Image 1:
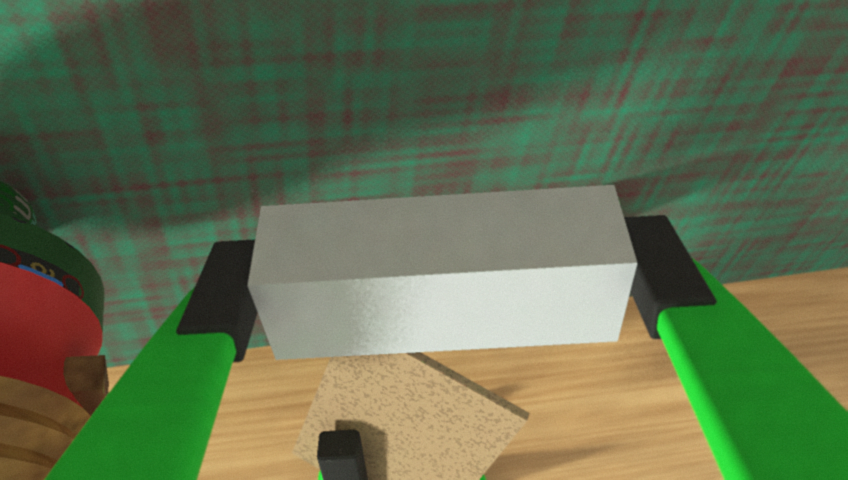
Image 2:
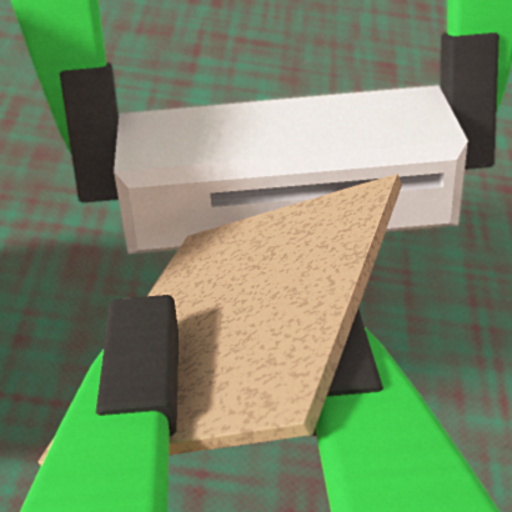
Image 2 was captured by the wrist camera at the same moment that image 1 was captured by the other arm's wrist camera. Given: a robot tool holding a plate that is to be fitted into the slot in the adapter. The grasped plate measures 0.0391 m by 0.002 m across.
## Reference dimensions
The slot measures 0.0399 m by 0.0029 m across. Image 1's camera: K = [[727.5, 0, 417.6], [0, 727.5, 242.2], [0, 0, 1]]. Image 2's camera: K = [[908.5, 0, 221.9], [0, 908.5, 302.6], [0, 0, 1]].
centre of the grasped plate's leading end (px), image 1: (437, 365)
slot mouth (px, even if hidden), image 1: (476, 327)
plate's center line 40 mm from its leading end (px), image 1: (380, 462)
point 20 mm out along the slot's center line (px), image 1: (476, 384)
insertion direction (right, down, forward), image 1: [-0.06, -0.67, -0.74]
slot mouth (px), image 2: (327, 190)
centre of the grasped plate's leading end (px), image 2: (288, 211)
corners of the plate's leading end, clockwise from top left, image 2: (187, 235), (397, 172), (402, 184), (193, 244)
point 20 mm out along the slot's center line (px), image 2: (344, 258)
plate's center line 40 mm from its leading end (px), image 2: (204, 369)
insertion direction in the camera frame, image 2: [-0.05, -0.63, 0.78]
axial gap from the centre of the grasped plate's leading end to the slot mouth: 0.009 m
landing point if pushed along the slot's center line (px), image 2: (282, 183)
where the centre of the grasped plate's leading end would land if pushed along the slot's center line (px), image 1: (435, 339)

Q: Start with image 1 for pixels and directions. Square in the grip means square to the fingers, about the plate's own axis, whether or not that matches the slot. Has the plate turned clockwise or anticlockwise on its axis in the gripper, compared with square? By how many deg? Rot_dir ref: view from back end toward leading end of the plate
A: anticlockwise, 24 degrees

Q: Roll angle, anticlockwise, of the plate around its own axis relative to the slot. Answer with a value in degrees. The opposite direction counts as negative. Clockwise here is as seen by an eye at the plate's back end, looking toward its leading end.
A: +25

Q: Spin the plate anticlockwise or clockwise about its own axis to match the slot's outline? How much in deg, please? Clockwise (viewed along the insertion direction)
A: clockwise, 25 degrees

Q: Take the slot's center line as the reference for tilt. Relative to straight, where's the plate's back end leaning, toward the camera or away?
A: It's leaning toward the camera.

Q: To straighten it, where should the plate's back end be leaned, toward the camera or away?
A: It should be leaned away from the camera.

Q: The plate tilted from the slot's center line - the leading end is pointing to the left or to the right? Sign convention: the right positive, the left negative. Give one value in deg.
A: +21

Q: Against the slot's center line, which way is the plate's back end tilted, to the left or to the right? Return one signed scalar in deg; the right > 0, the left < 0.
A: -21

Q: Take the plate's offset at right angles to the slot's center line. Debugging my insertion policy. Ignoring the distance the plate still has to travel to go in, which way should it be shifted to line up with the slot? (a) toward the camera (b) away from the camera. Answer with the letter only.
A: b

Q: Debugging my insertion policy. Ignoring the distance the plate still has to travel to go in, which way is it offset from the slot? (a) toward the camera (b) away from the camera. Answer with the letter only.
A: a

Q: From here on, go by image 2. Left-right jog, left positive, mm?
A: -7 mm

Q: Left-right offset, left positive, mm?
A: 7 mm
